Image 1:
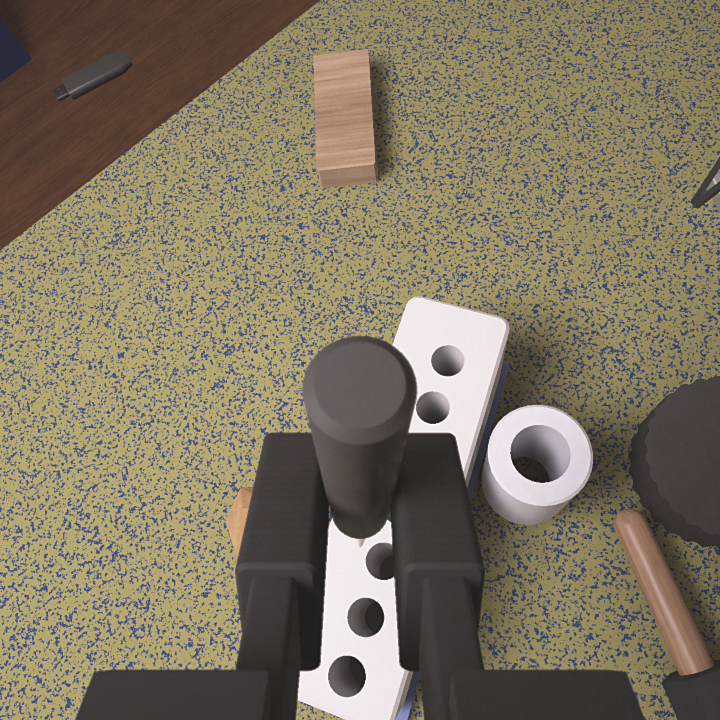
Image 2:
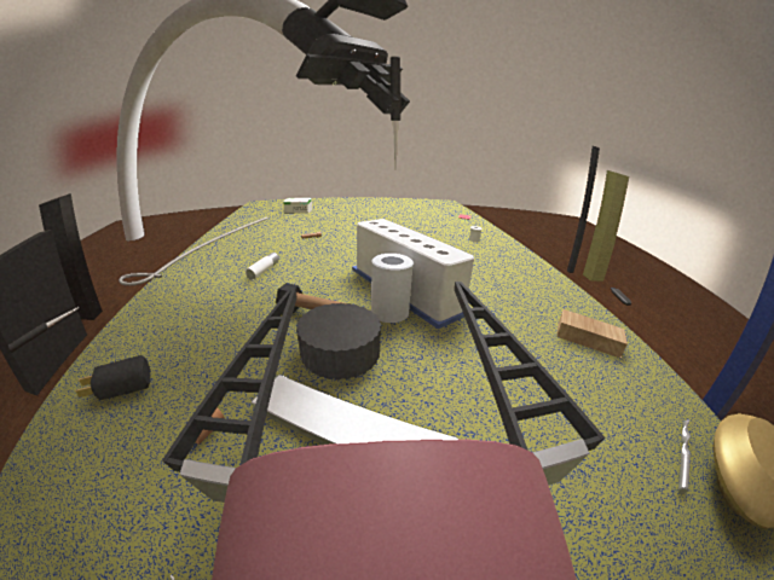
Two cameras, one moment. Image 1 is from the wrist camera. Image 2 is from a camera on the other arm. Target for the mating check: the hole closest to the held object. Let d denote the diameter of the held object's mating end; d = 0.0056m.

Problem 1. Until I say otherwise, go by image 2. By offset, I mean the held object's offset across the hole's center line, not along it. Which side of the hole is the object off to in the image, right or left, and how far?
Left, 1 mm
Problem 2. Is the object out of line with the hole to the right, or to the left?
left
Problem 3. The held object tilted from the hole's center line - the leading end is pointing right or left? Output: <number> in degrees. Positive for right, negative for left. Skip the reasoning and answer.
2.8
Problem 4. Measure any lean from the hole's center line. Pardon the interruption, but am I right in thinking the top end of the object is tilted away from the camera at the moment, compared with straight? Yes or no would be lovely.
No
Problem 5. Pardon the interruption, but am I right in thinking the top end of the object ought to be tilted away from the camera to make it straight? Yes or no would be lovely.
Yes
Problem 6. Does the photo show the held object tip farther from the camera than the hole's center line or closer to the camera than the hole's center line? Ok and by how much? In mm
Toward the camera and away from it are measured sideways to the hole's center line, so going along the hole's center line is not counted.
0 mm
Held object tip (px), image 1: [359, 544]
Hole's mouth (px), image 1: [383, 561]
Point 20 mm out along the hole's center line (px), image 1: [377, 555]
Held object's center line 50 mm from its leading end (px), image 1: [359, 507]
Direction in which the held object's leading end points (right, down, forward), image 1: [0.00, 0.37, 0.93]
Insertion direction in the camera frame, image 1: [0.12, 0.35, 0.93]
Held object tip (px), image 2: [395, 170]
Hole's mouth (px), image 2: [393, 231]
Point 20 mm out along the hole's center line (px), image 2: [394, 211]
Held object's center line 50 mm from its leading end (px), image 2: [395, 117]
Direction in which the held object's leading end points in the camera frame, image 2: [0.01, 0.83, 0.56]
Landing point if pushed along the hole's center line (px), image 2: [392, 230]
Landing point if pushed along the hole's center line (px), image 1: [383, 564]
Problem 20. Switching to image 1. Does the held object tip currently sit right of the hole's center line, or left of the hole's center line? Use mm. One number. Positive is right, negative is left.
0
